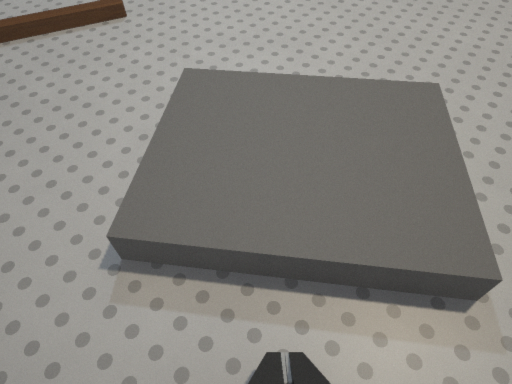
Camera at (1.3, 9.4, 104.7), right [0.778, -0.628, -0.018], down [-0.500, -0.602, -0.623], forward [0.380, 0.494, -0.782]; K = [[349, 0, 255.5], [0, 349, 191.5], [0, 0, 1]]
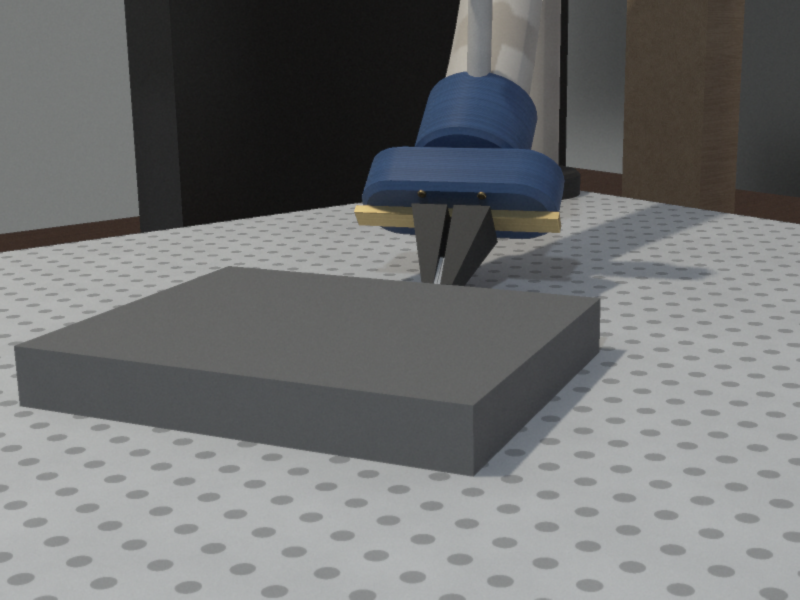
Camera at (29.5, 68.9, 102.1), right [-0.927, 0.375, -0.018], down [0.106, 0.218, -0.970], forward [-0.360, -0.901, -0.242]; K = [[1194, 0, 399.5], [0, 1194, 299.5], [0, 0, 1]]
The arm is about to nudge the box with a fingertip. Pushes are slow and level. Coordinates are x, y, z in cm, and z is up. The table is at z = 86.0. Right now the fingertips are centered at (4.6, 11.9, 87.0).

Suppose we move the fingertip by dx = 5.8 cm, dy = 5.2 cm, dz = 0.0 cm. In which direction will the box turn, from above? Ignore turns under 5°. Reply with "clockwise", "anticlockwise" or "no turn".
no turn

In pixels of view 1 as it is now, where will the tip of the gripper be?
(298, 224)

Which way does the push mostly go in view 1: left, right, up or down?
up

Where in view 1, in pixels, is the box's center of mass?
(300, 160)

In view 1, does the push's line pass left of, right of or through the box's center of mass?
Through it

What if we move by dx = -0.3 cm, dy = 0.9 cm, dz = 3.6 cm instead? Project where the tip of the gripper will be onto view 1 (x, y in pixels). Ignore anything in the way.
(267, 325)

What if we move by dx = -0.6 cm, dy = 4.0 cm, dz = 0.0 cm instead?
(224, 303)

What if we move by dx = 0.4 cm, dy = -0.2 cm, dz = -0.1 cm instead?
(293, 360)

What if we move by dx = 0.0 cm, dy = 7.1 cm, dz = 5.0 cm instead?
(185, 204)

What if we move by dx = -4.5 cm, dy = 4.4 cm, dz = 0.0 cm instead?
(153, 348)
